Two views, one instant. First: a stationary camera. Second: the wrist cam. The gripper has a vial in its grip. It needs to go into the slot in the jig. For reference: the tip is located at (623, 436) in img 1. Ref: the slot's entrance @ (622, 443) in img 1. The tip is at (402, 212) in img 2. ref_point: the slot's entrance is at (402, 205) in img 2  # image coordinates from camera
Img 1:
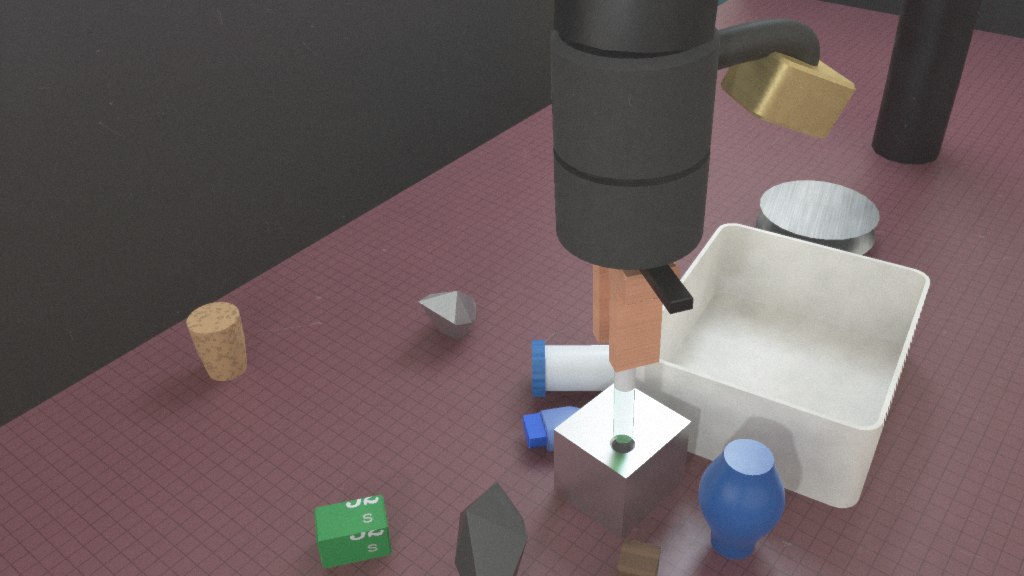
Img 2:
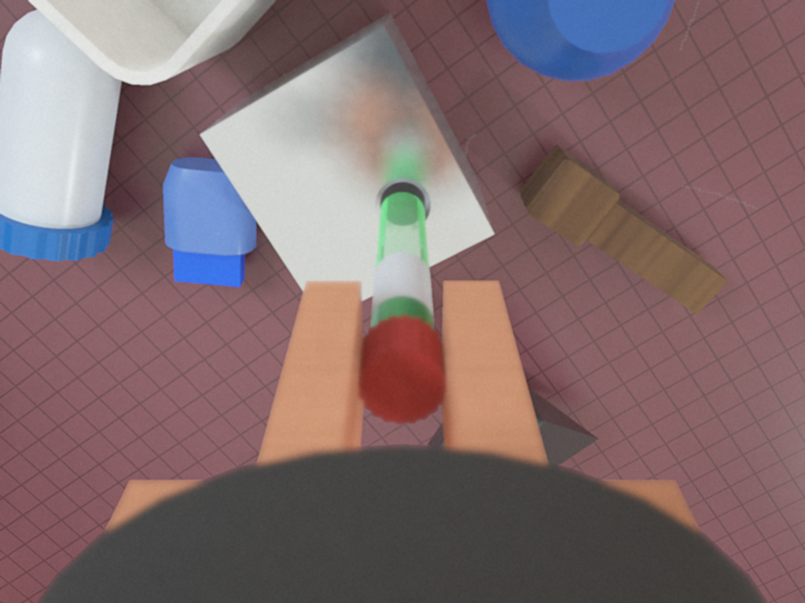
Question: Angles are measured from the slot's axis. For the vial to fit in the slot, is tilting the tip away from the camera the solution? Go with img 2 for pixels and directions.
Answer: Yes
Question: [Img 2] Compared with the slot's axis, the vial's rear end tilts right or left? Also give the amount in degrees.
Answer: right, 1 degree
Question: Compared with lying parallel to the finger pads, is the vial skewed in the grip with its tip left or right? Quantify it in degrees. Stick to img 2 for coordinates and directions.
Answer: 0 degrees
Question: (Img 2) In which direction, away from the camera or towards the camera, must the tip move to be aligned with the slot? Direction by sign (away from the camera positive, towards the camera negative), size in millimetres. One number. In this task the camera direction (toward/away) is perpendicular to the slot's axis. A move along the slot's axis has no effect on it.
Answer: 0
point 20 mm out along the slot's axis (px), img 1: (624, 414)
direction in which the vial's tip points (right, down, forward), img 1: [0.06, 0.79, 0.61]
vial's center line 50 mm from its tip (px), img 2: (402, 315)
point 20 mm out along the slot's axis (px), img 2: (401, 234)
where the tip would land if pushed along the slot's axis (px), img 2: (402, 205)
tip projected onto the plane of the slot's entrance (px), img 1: (622, 443)
